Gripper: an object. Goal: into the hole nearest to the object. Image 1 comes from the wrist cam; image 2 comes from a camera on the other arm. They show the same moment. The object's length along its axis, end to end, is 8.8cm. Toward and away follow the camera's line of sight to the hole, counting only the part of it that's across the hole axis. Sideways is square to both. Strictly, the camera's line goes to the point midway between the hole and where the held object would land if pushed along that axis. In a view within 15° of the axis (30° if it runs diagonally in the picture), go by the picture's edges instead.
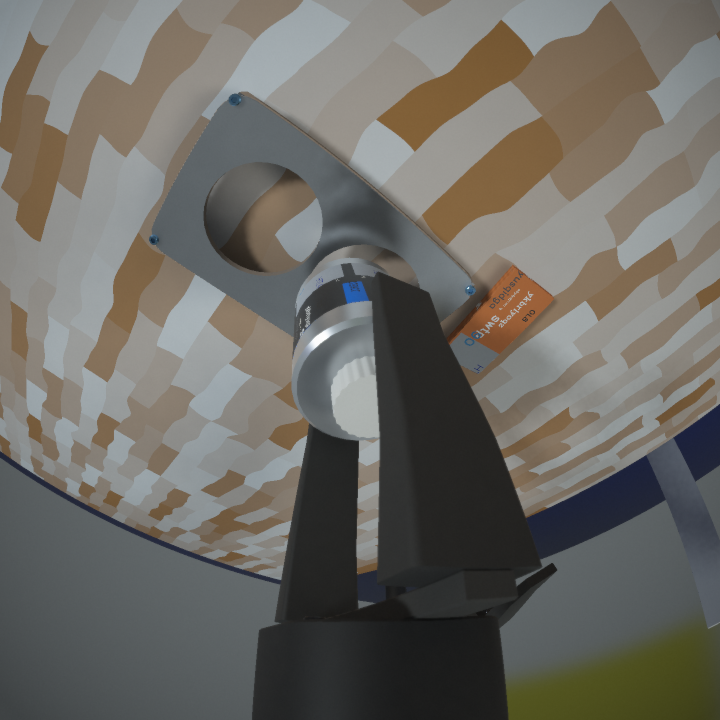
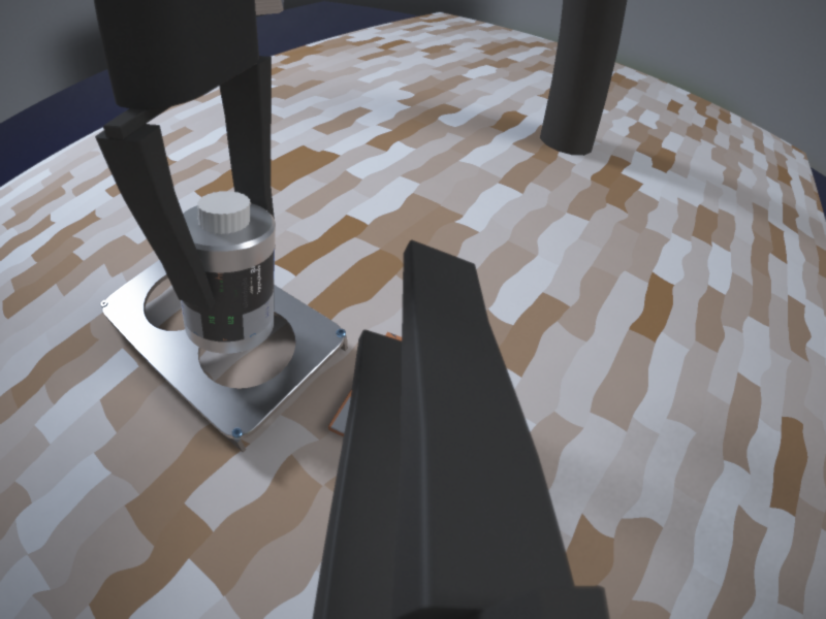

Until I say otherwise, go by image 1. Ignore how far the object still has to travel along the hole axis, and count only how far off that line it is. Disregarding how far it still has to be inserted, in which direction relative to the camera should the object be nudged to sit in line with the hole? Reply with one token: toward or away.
away
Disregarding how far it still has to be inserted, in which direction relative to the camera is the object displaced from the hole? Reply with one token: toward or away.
toward
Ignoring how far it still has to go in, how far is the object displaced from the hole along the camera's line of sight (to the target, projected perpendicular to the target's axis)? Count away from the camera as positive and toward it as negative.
-3 mm
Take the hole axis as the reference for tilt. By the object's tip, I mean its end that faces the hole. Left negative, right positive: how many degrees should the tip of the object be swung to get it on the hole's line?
8°
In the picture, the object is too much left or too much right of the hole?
Too much left
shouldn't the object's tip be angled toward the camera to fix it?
yes
